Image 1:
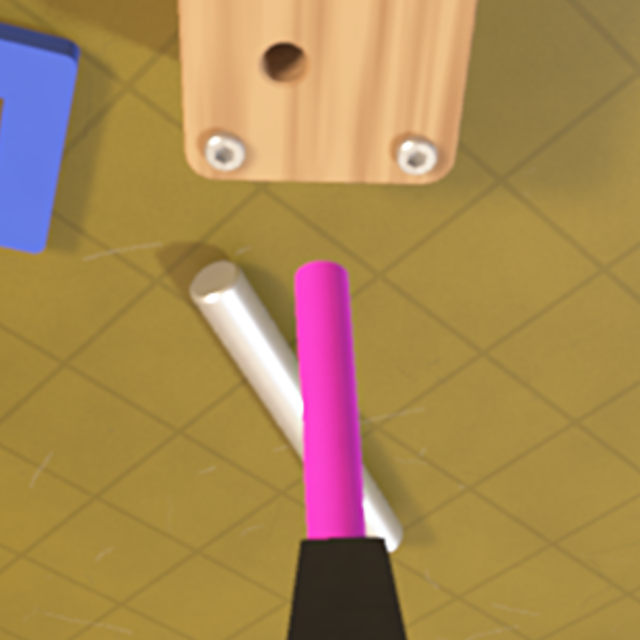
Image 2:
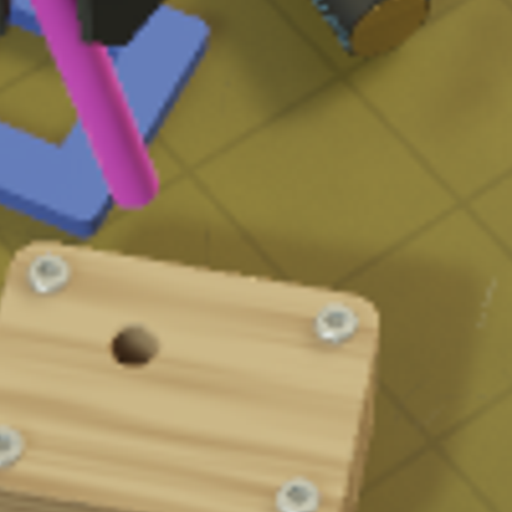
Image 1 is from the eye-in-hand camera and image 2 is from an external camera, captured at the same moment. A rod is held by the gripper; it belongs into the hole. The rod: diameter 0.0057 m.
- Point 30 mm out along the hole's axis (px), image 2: (129, 217)
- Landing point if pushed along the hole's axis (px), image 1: (316, 53)
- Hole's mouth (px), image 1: (284, 64)
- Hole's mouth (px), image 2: (133, 345)
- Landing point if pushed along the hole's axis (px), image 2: (140, 374)
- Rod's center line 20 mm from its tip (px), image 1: (331, 437)
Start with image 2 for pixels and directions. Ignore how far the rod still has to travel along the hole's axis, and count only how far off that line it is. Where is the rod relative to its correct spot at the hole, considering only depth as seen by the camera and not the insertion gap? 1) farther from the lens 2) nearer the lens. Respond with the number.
2
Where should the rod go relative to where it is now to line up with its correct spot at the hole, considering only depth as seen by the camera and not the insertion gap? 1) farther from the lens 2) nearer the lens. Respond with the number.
1
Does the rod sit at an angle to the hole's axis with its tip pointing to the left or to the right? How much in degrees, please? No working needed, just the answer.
12° right
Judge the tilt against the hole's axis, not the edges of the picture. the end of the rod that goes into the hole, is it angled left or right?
right
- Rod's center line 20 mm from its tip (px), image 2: (96, 93)
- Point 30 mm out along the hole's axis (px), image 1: (282, 212)
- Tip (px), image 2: (134, 187)
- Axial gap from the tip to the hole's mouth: 43.3 mm
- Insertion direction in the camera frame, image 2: [-0.02, 0.58, 0.81]
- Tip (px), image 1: (321, 277)
